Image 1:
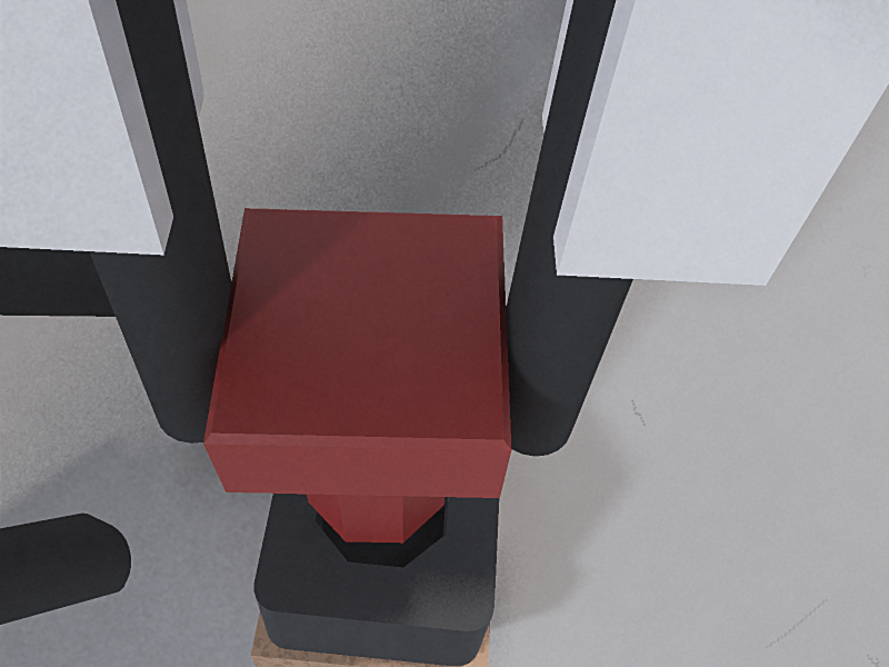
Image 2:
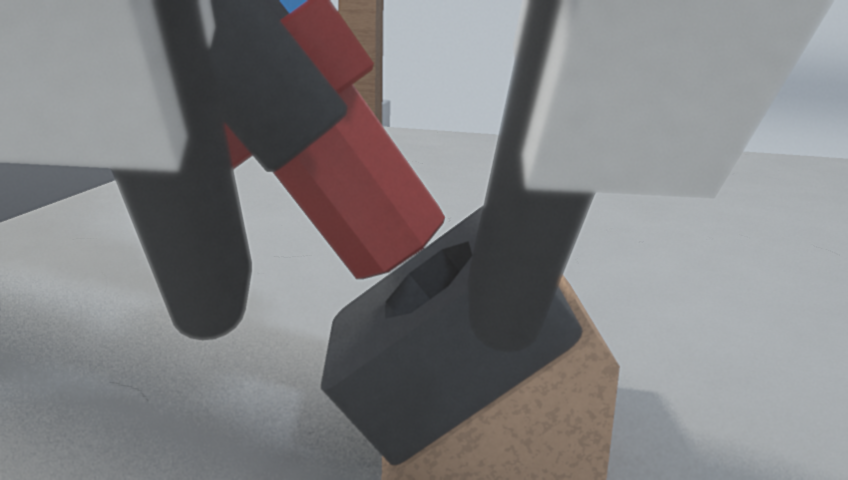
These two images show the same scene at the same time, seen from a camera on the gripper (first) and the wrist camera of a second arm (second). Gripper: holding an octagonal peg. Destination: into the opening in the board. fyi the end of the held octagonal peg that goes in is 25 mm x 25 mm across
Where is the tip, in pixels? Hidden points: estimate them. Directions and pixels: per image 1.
[378, 480]

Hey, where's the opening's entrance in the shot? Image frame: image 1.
[383, 502]

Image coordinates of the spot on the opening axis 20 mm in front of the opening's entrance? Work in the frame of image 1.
[385, 456]

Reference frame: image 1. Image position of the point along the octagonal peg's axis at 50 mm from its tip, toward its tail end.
[368, 339]

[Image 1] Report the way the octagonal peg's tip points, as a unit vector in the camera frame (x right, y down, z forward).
[-0.04, 0.54, 0.84]

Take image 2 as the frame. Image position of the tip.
[401, 245]

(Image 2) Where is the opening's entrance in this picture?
[427, 279]

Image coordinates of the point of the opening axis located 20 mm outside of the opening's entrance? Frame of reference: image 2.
[375, 216]

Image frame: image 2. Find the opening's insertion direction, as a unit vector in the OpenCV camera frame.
[0.60, 0.75, 0.27]

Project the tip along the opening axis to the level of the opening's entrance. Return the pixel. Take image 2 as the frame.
[429, 279]

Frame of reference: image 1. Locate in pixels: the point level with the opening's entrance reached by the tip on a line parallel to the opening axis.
[377, 504]

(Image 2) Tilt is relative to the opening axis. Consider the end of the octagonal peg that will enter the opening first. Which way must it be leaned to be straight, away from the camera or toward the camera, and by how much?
Toward the camera, 2°

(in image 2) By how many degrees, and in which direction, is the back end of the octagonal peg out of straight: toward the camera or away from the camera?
2°, toward the camera

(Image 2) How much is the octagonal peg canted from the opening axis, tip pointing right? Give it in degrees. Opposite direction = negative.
-2

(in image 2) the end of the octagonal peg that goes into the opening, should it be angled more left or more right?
right

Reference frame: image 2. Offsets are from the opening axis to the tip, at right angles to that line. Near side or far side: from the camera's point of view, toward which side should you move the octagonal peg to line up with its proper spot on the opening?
Far side

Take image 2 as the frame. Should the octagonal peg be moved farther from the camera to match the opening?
Yes

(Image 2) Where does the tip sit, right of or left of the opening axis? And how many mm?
right, 0.3 mm

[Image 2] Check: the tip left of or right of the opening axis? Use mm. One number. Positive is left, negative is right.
-0.3

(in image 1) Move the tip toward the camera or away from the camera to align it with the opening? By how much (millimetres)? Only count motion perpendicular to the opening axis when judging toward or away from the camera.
away, 0.4 mm
